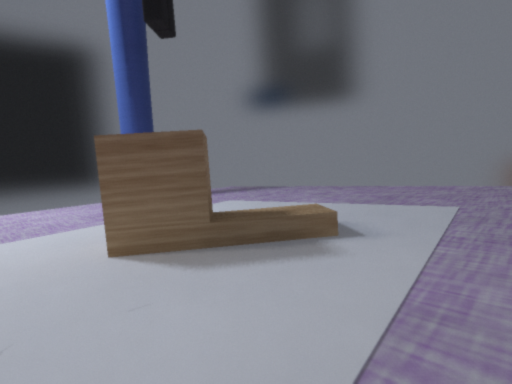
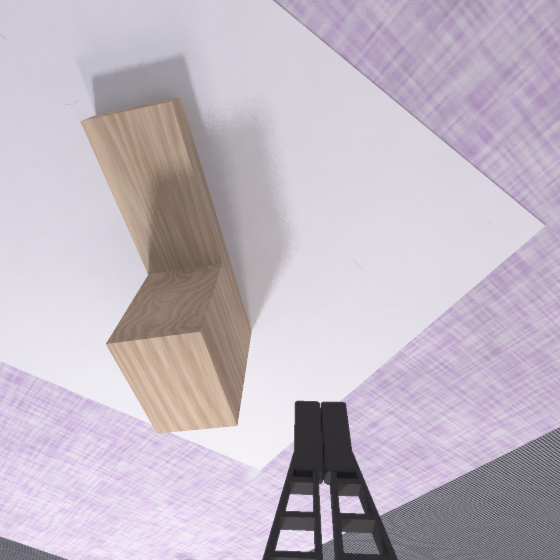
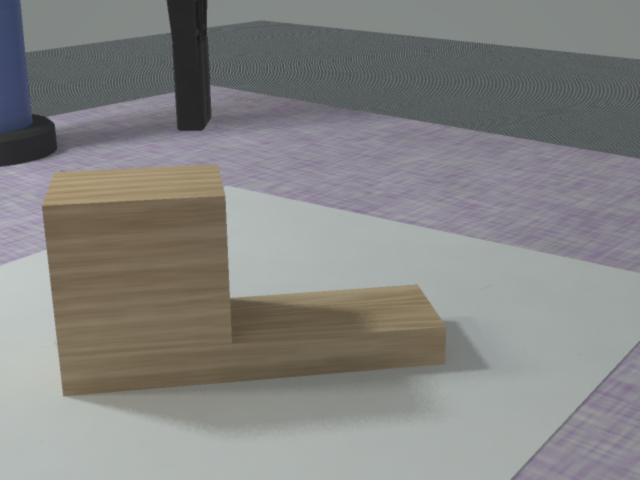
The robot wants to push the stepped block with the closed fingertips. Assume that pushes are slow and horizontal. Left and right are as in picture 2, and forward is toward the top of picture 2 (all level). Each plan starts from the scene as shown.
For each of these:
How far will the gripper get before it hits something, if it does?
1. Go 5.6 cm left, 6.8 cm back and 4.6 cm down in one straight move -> About 8.1 cm
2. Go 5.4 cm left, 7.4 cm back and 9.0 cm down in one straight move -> About 7.3 cm
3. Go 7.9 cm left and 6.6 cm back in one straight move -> All the way
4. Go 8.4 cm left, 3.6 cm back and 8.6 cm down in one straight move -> About 5.5 cm
